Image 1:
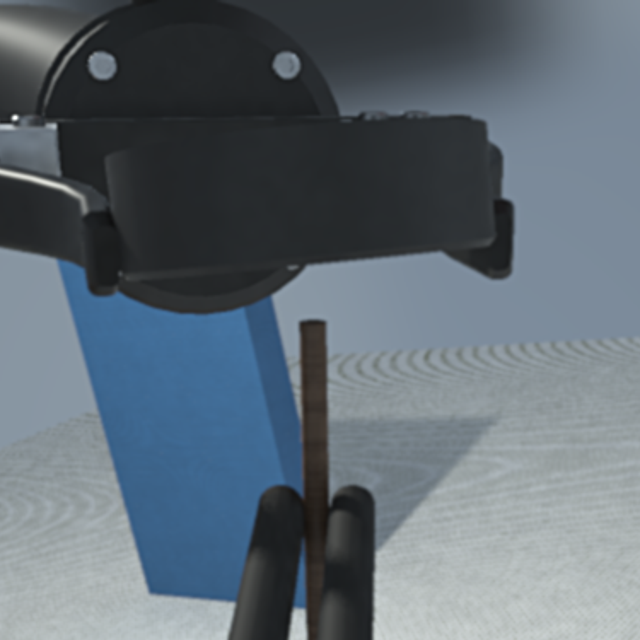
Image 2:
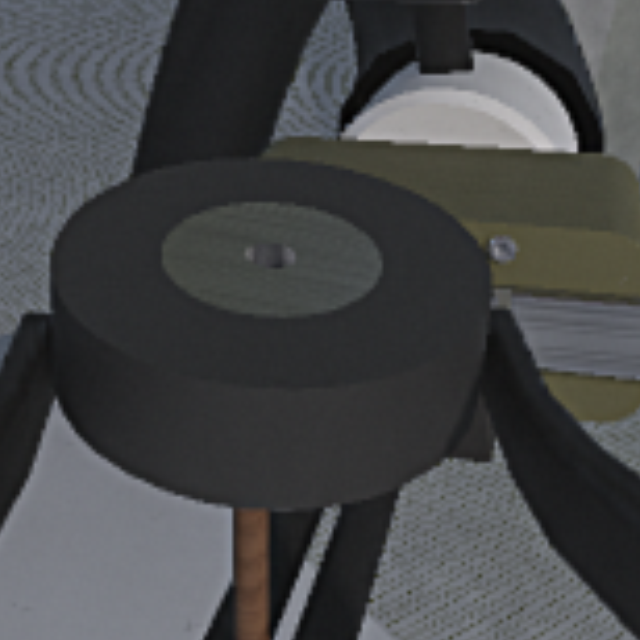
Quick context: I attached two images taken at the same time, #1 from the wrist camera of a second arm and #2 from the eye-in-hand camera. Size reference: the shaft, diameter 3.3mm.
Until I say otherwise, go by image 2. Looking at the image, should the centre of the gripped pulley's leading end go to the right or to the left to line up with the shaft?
Left
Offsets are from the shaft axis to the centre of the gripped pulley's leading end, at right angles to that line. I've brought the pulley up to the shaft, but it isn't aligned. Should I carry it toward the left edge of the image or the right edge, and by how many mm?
The left edge, 1.6 mm
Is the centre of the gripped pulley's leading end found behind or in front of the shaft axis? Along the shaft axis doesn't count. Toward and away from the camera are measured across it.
Behind
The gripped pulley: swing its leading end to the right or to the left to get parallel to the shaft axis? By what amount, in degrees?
3° right
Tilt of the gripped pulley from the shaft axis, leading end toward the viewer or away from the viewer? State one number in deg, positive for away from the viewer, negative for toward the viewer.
9
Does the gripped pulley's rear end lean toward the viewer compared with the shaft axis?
Yes
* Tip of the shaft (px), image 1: [312, 322]
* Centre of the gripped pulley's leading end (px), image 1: [309, 262]
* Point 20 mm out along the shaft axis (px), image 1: [309, 148]
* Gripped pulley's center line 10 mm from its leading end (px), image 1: [300, 170]
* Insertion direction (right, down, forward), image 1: [0.00, 0.94, 0.34]
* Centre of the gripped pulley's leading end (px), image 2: [264, 368]
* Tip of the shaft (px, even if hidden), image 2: [249, 484]
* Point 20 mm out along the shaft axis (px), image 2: [246, 287]
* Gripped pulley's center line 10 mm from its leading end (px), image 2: [269, 281]
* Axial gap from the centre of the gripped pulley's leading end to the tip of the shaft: 8.2 mm
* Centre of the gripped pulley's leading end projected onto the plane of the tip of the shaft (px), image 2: [265, 444]
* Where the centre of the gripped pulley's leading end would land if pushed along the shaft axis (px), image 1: [311, 335]
